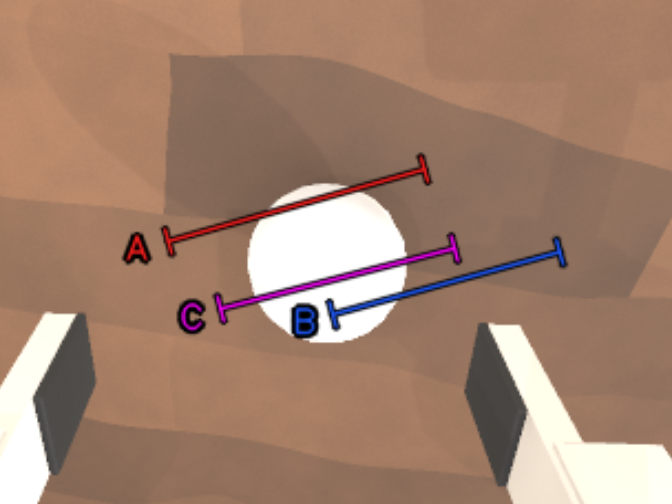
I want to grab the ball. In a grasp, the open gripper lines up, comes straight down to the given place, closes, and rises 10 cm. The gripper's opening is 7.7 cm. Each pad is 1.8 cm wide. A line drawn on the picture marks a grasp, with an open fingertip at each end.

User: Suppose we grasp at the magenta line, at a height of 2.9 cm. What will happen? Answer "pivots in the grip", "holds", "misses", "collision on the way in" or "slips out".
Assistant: holds
